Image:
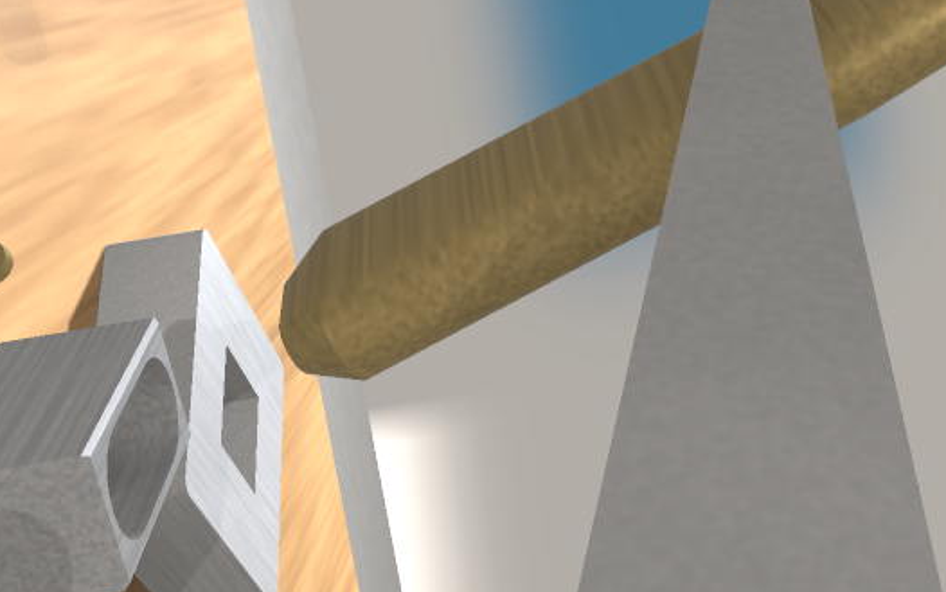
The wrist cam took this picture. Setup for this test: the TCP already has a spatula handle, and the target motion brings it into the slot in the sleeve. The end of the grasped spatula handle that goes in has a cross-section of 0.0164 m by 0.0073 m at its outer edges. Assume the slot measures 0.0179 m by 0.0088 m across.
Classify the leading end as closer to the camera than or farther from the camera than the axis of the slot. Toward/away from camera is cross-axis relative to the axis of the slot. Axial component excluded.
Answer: closer
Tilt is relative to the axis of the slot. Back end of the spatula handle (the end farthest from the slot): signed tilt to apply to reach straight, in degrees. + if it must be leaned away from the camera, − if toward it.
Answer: 6°
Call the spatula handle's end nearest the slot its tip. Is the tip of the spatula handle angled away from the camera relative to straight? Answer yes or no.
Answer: yes
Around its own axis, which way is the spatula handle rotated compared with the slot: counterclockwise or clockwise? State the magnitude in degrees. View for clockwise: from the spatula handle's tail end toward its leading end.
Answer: 6 degrees counterclockwise
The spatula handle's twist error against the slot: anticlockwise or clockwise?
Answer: The twist error is anticlockwise.
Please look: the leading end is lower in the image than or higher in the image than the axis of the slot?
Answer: higher
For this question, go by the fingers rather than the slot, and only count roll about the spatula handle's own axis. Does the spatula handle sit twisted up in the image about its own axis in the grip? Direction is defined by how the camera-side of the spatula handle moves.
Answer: yes
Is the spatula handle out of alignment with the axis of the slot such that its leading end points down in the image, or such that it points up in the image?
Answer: down
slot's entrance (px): [145, 444]
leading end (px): [297, 327]
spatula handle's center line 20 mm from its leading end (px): [535, 201]
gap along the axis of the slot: 13.5 mm
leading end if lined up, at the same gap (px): [323, 413]
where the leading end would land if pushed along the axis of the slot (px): [113, 357]
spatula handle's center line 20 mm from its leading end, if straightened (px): [565, 282]
